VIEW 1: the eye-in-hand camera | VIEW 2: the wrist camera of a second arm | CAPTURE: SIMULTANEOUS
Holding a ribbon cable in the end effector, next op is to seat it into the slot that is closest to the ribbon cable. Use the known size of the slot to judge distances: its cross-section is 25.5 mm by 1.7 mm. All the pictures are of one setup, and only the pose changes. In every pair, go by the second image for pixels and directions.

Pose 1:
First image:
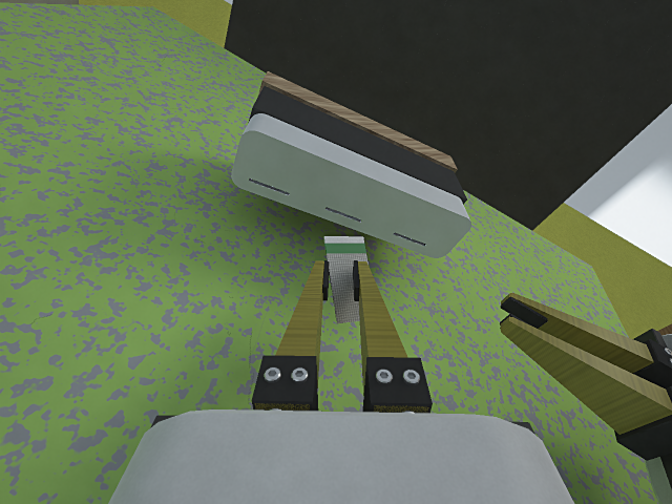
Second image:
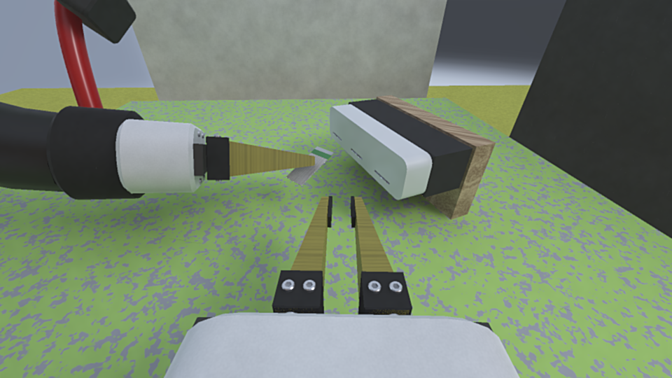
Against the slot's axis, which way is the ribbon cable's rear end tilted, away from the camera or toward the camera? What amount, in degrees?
toward, 8°
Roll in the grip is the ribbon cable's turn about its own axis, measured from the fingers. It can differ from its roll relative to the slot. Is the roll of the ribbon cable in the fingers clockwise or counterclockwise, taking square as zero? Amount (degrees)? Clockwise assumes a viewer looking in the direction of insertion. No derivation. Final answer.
clockwise, 26°
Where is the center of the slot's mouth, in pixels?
(356, 153)

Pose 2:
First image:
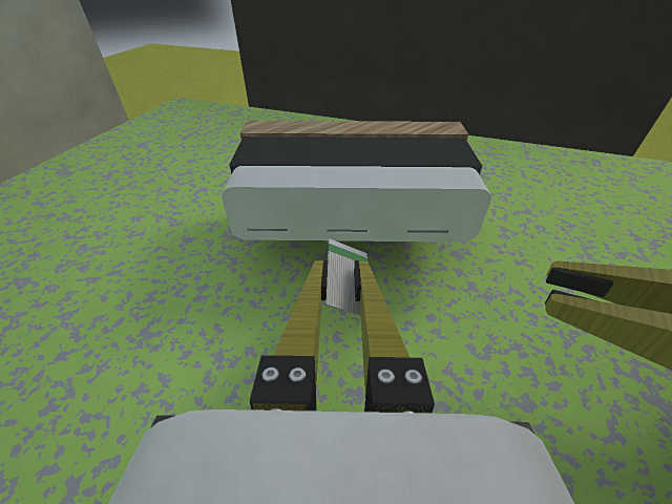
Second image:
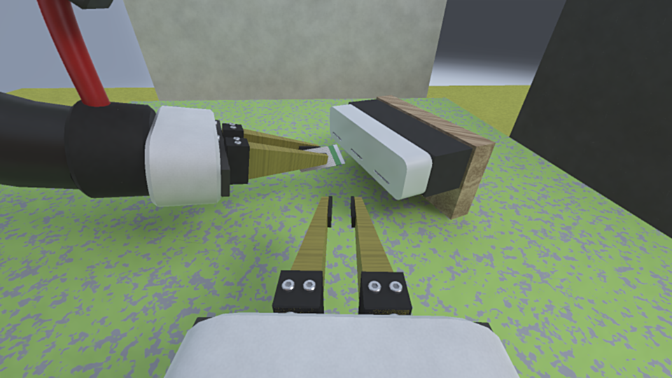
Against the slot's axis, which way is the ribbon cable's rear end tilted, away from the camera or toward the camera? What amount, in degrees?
0°
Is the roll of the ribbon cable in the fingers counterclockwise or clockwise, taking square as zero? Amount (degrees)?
clockwise, 27°
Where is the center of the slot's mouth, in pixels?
(356, 153)
